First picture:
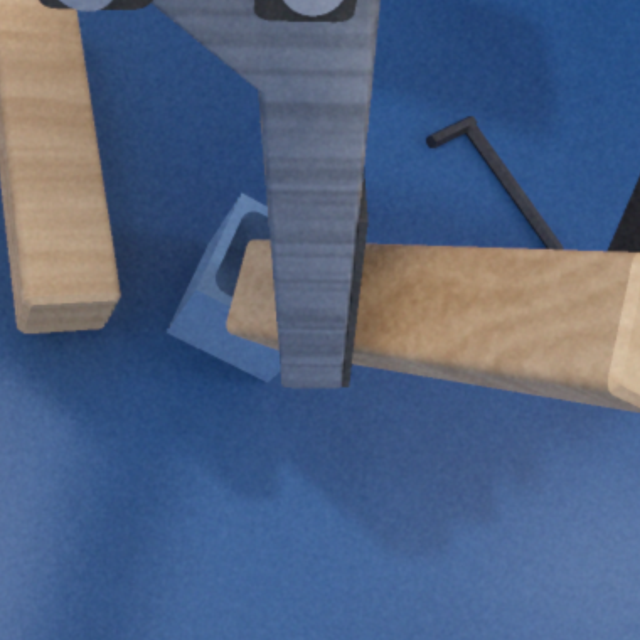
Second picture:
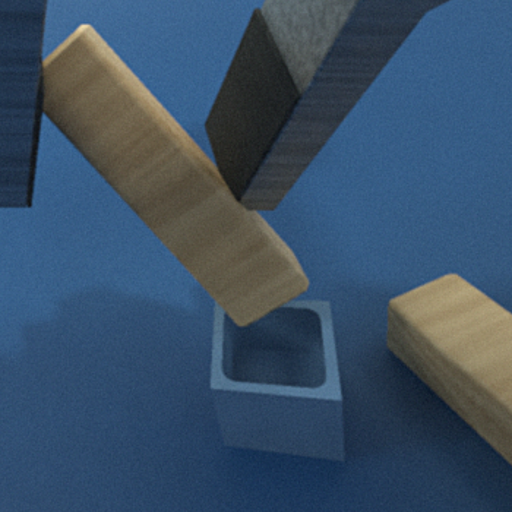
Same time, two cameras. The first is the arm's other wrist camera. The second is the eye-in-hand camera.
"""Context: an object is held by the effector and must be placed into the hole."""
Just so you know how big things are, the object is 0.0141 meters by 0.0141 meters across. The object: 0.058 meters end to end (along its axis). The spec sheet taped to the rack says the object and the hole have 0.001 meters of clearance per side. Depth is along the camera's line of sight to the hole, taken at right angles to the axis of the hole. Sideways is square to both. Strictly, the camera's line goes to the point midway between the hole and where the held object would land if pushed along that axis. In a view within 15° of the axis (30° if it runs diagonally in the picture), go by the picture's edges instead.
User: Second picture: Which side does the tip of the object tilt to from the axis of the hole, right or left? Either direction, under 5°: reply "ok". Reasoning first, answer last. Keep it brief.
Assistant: Tip at (268, 290)
50 mm back along its center line: (83, 85)
If it were straight, that would be at (234, 45)
The difference has a component of 165.3 px left
At about 6.68 px/mm, that's 165.3 / 6.68 = 24.7 mm
Its back end leans asin(24.7 / 50) = 30° that way, so its tip points right
Answer: Right
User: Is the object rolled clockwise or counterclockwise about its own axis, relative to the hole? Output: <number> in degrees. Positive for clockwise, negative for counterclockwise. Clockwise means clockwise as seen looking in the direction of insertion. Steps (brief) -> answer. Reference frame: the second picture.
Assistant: Across its tip, its midline runs from (239, 308) to (298, 272)
Matched to the hole, that would run from (239, 302) to (300, 277)
So it's rolled about 17° counterclockwise
Answer: -17
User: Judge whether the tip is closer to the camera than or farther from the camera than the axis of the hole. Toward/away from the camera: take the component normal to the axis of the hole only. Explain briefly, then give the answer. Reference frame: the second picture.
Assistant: The second picture: tip at (268, 290), hole at (271, 343)
The first picture: tip at (267, 297), hole at (274, 268)
Let g be the gap along the axis, d the offset away from the second picture's camera, and s the offset to the right in the second picture
s ≈ 0.8 mm
In the second picture it looks 9.1 mm out along the axis: 0.58 g + 0.81 d = 9.1
In the first picture it looks -3.9 mm out along the axis: 0.54 g - 0.79 d - 0.29 s = -3.9
Solving: g = 4.7 mm, d = 7.9 mm
Answer: Farther
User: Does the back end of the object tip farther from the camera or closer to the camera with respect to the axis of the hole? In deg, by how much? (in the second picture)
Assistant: 15° farther
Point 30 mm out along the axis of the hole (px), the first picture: (357, 172)
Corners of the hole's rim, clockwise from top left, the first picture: (247, 205), (333, 252), (302, 333), (210, 285)
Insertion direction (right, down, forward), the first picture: [-0.38, 0.35, 0.85]
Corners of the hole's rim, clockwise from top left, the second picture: (224, 305), (319, 308), (328, 389), (221, 380)
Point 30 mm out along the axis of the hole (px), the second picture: (253, 219)
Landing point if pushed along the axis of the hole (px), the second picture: (271, 307)
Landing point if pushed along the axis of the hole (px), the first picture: (256, 308)
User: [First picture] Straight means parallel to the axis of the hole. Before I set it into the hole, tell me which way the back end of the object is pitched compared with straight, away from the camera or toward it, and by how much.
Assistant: Toward the camera by 3°
